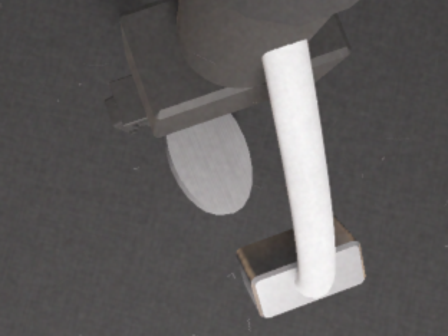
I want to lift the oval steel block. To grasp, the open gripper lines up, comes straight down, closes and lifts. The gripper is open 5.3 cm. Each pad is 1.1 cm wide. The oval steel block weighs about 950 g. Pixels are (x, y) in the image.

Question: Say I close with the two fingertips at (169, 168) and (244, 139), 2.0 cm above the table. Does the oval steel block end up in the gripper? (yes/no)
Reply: yes
